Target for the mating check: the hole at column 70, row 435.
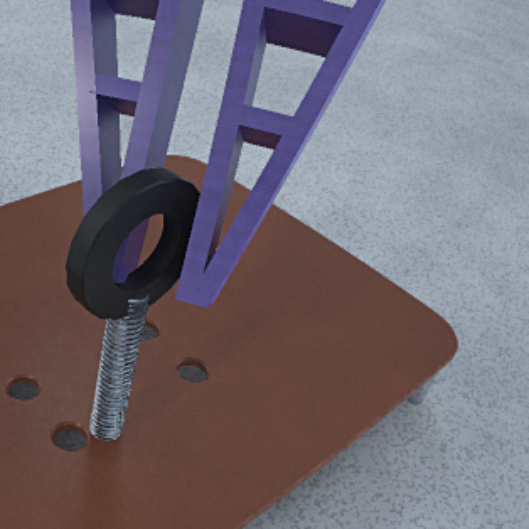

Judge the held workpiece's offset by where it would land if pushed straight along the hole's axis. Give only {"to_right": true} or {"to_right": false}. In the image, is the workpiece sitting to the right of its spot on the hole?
{"to_right": true}

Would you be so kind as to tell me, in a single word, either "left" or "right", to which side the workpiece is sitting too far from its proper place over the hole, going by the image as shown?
right

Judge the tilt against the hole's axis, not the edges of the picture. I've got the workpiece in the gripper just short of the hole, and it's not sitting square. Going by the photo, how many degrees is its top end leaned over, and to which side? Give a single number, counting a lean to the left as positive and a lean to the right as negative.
-2°

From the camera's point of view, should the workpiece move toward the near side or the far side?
Toward the near side.

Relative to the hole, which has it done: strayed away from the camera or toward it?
away
